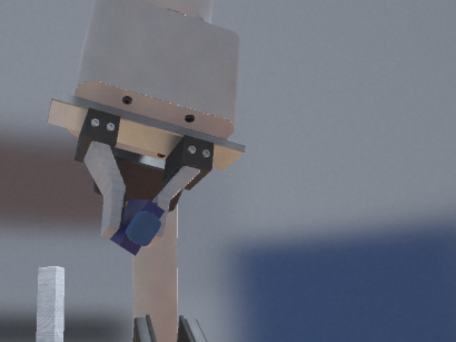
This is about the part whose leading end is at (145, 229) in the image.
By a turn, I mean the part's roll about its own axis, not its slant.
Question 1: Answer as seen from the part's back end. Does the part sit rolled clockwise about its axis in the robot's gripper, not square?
No

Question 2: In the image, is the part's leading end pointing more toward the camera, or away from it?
Toward

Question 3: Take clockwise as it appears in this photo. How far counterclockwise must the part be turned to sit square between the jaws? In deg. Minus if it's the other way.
20

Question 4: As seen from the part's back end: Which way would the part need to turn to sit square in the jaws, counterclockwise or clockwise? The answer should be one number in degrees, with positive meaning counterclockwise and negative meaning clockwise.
-20
